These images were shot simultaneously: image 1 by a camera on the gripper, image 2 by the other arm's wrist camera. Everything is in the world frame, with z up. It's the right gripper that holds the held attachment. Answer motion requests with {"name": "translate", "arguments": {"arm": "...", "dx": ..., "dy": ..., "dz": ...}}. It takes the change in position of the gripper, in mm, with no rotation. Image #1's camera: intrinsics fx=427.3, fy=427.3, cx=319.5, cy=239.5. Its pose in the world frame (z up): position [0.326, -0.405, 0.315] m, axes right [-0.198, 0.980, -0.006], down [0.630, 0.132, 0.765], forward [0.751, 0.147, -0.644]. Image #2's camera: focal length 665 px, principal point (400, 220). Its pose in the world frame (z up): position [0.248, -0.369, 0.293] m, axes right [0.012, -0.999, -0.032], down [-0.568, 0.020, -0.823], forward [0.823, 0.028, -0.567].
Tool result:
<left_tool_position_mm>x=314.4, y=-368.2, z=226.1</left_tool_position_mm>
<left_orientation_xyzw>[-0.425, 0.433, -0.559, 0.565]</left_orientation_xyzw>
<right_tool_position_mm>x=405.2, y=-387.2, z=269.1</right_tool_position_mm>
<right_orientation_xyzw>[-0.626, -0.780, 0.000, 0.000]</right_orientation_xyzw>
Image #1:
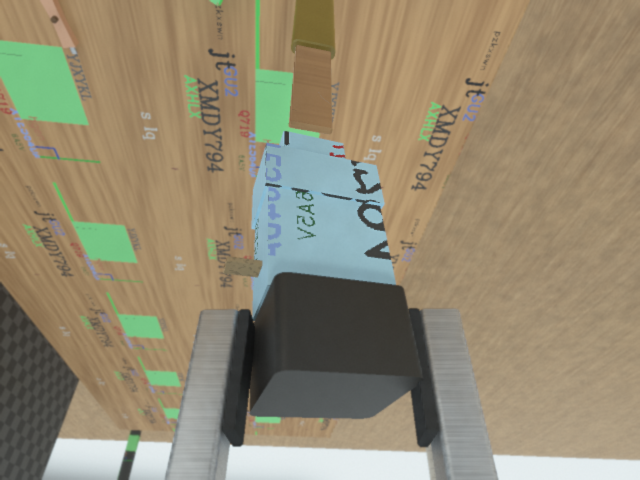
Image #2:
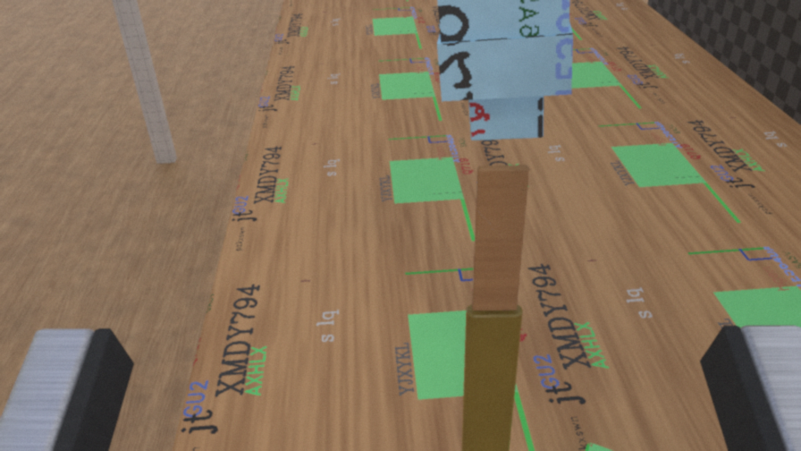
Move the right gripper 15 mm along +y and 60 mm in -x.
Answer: {"name": "translate", "arguments": {"arm": "right", "dx": -60.0, "dy": 15.0, "dz": 0.0}}
